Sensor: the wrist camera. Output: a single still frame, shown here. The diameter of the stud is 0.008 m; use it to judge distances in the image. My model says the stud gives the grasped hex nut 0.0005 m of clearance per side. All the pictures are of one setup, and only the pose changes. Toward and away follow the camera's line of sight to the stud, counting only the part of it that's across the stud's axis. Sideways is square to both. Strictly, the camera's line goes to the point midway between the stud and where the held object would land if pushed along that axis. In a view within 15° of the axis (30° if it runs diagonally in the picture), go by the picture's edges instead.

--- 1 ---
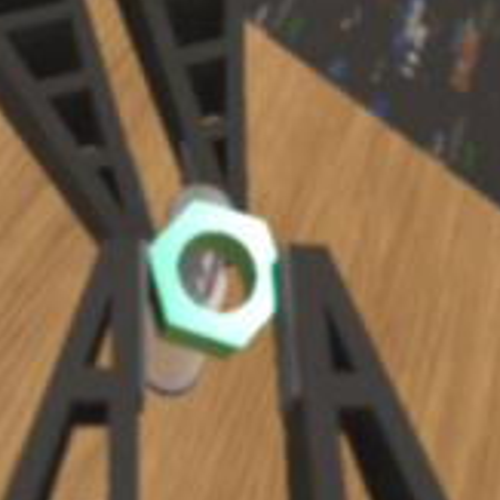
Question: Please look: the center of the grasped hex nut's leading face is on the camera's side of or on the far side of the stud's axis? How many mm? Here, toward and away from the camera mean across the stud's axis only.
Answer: 8.8 mm to the camera's side
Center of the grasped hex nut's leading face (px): (203, 290)
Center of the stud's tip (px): (200, 215)
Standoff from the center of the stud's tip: 2.1 mm

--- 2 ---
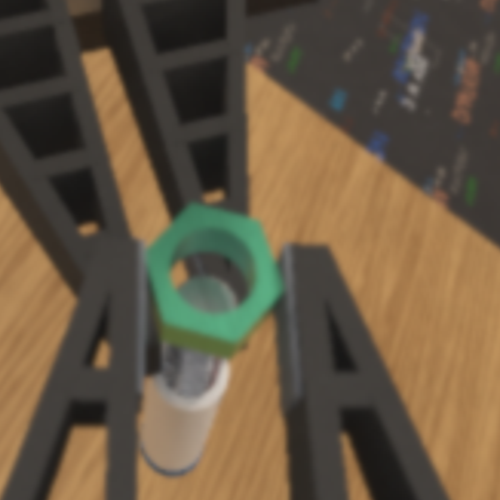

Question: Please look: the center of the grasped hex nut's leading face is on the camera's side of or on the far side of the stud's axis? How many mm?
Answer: 0.1 mm to the far side
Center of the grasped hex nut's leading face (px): (208, 291)
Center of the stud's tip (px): (204, 309)
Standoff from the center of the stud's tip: 5.9 mm

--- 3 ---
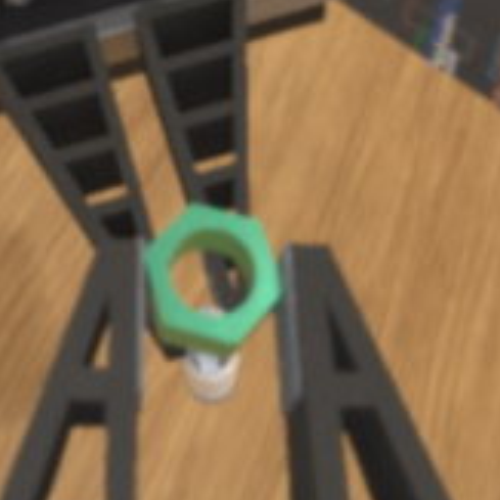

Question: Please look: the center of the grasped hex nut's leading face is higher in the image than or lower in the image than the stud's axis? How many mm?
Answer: 3.8 mm lower
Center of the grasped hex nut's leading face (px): (207, 290)
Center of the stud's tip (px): (209, 330)

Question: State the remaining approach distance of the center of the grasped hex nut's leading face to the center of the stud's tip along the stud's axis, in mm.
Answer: Unclear from nearly end-on: about 47 to 65 mm. A look from the side would help.

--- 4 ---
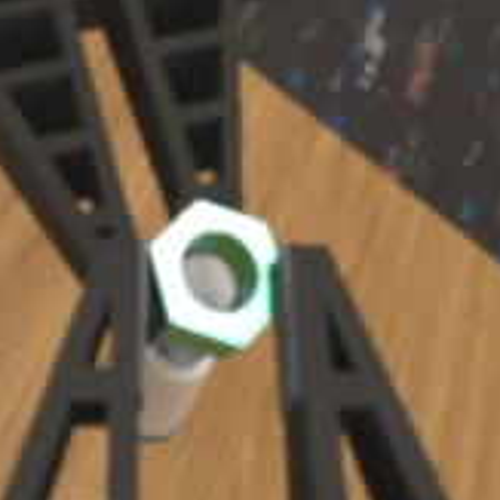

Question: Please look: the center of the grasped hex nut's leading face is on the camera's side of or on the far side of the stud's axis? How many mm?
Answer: 3.9 mm to the camera's side
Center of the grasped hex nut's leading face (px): (201, 290)
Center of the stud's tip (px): (203, 285)
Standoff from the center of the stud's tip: 10.0 mm
